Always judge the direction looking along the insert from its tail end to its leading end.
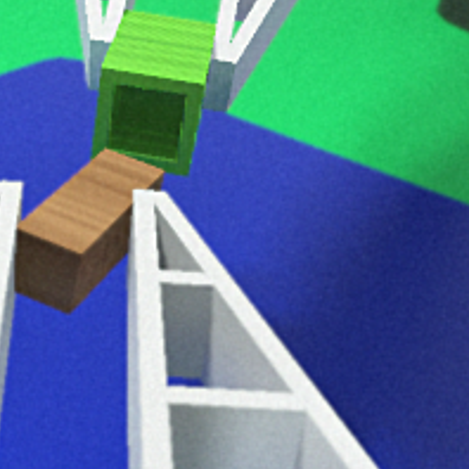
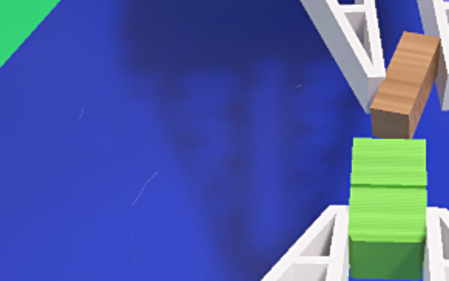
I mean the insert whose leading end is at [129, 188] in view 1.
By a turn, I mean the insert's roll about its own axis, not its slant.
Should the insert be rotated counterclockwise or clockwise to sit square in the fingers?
counterclockwise

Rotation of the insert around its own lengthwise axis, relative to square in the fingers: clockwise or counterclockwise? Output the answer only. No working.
clockwise

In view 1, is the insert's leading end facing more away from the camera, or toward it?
away
